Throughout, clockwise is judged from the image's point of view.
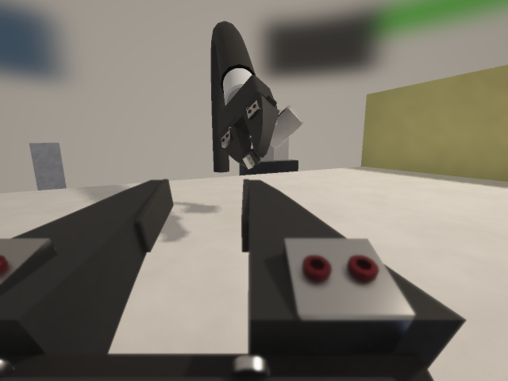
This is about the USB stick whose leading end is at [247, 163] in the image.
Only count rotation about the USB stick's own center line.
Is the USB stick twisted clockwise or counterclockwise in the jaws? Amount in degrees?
Clockwise, 16.1 degrees

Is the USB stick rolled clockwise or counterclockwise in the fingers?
Clockwise
